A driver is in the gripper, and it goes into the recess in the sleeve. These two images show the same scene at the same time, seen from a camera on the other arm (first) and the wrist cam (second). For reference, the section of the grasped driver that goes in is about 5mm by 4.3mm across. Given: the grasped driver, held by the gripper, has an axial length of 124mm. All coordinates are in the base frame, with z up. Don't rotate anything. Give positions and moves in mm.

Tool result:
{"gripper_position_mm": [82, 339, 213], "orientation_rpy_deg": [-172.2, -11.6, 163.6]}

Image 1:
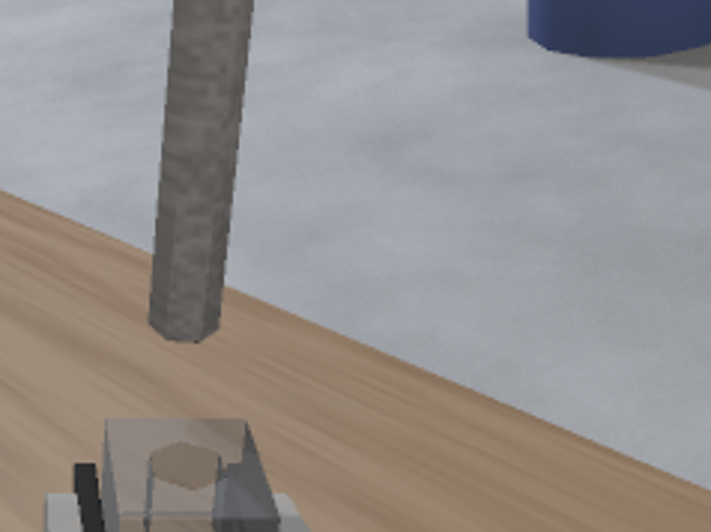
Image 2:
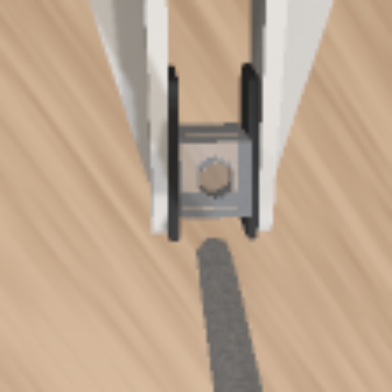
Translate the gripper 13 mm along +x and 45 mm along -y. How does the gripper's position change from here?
[13, -45, 0]
